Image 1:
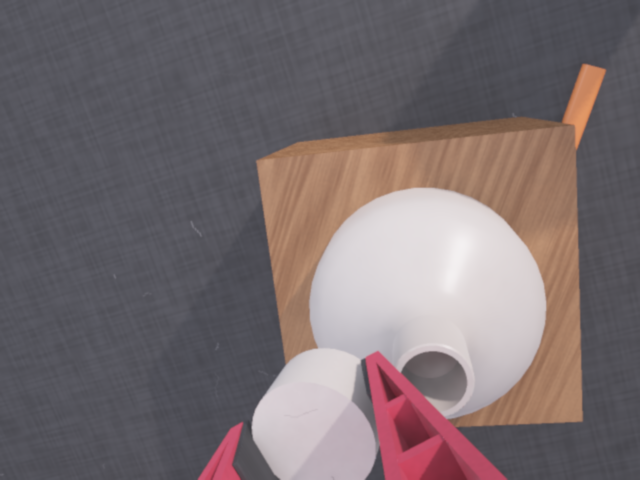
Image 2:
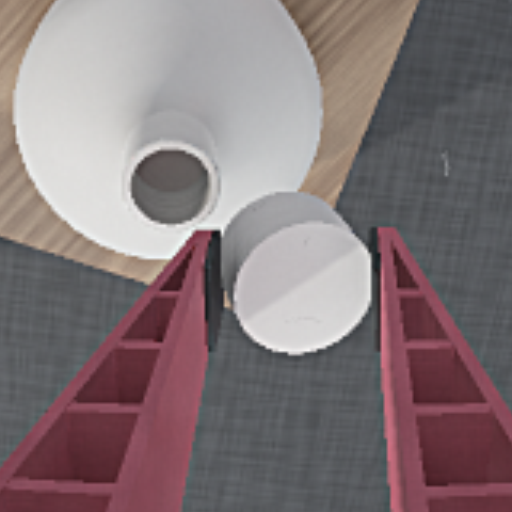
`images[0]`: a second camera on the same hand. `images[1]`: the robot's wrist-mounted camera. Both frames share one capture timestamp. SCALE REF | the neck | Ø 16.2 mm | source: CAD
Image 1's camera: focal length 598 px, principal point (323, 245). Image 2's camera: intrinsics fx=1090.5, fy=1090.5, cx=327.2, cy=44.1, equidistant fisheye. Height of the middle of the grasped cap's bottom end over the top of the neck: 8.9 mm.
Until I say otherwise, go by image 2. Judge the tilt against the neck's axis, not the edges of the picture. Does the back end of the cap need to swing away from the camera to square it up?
No

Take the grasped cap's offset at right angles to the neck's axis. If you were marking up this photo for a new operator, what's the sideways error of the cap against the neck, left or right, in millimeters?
Right, 15.8 mm

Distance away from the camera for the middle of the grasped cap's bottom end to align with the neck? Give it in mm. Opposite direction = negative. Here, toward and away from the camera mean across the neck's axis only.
-10.7

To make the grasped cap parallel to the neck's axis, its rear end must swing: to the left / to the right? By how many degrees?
9° left

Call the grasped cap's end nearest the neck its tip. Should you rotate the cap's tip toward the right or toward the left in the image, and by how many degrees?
Toward the right, 9°
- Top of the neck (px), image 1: (433, 382)
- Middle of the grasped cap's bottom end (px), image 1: (331, 400)
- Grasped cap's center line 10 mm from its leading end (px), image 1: (316, 430)
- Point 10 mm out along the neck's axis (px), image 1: (436, 407)
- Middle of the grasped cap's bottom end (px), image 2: (282, 254)
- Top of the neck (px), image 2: (170, 187)
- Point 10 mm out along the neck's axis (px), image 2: (171, 210)
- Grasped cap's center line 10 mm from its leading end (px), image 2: (300, 281)
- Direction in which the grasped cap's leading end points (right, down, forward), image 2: [-0.30, -0.24, 0.92]
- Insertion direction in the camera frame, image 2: [-0.15, -0.23, 0.96]
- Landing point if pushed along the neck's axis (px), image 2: (276, 232)
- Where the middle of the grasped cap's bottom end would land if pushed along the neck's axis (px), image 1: (336, 378)
